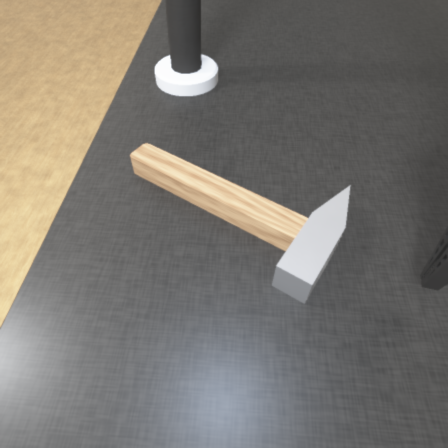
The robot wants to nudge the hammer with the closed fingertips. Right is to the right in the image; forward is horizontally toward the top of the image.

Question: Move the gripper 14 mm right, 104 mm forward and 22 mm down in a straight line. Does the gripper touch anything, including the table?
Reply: No.
